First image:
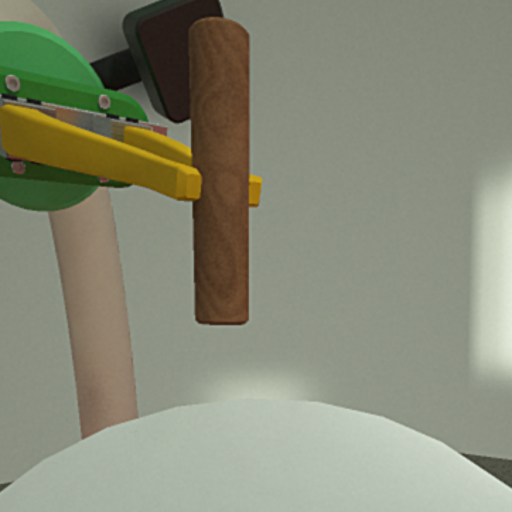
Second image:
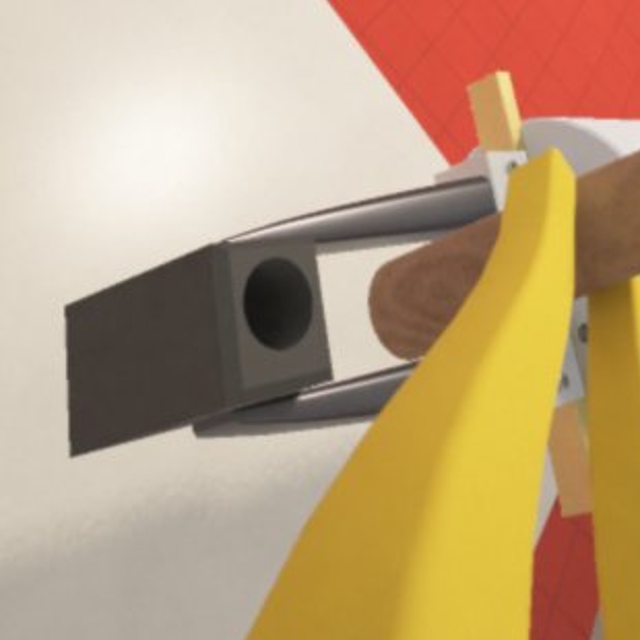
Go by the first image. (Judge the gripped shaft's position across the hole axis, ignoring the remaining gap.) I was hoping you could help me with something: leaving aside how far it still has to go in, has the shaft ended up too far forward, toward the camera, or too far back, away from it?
back
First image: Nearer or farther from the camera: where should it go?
nearer
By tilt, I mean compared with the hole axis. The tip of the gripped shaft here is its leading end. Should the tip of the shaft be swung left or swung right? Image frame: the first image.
It should be swung right.
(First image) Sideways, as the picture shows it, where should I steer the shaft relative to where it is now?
Further right
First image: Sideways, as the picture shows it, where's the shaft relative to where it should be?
Too far left
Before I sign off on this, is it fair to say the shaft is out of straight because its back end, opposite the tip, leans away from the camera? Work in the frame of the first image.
Yes
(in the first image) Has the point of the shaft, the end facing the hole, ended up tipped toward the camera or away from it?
Toward the camera
